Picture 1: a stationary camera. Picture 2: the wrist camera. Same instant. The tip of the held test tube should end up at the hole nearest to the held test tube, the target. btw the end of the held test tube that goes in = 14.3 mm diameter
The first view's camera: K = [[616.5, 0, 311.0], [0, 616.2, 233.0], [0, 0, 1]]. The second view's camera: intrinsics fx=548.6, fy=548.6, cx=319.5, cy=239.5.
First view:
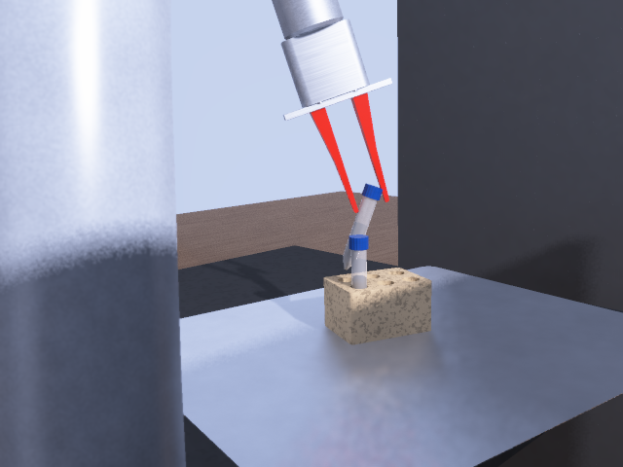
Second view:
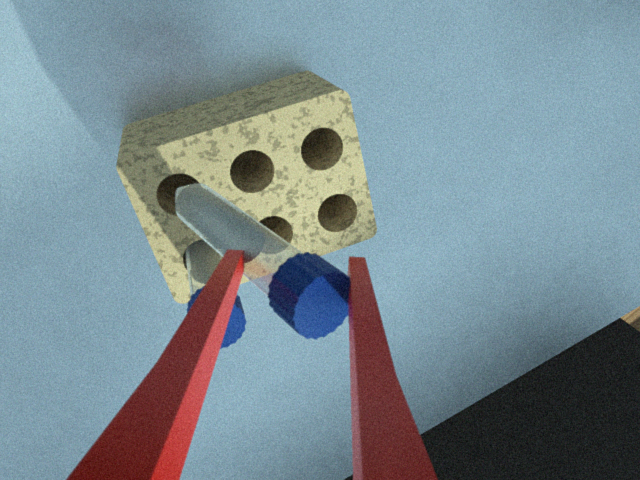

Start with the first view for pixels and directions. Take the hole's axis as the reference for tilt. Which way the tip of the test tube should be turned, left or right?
It should be turned to the right.
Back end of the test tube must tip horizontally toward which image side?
Left
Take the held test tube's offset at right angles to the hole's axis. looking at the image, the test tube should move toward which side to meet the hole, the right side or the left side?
the right side
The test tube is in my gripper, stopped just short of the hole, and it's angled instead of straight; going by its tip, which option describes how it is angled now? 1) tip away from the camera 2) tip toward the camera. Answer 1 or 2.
2
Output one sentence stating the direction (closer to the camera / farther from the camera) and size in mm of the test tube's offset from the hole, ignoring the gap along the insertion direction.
The test tube is 4.5 mm farther from the camera.
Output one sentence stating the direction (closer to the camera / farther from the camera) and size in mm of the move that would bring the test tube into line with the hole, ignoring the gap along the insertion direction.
Move it 4.5 mm closer to the camera.
